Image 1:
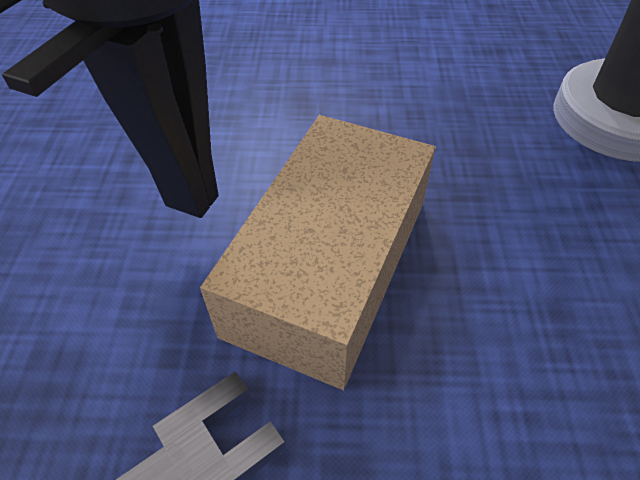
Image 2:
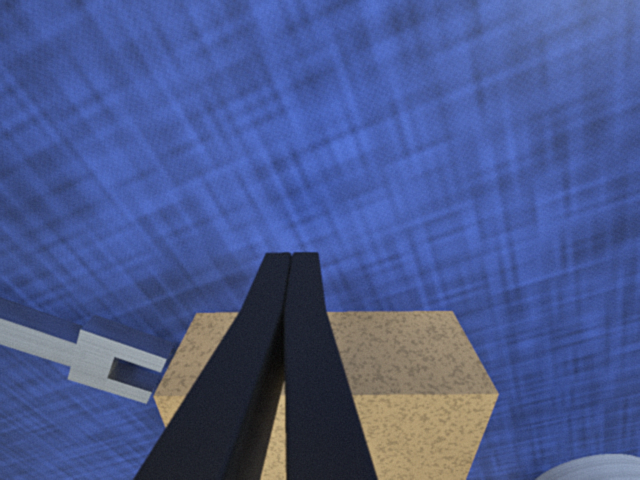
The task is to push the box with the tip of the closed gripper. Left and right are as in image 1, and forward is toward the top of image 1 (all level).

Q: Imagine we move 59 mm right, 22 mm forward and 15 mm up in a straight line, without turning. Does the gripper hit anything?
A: Yes.
